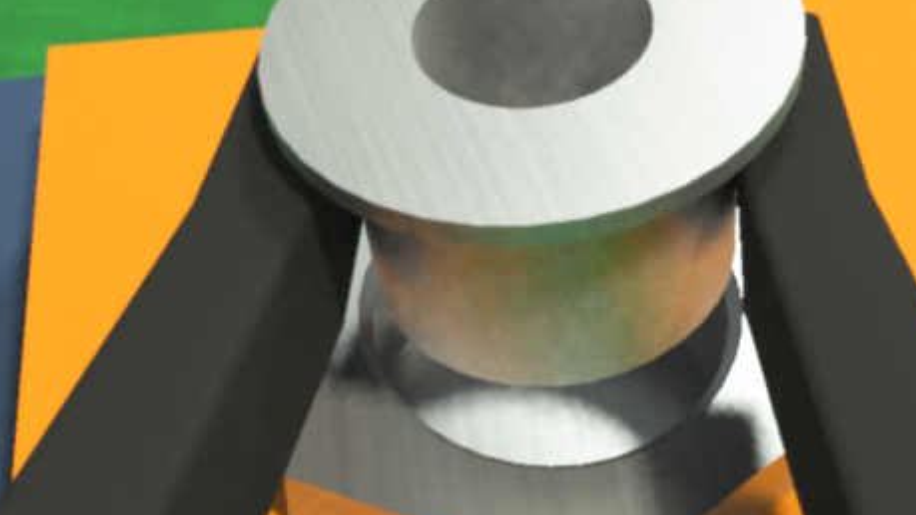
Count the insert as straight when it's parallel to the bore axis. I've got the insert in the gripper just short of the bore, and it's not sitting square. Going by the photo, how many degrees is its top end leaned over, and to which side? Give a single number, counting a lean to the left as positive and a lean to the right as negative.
6°
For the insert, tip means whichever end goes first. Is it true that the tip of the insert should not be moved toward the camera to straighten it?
Yes
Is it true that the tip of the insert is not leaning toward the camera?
No
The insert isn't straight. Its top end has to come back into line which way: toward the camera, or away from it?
toward
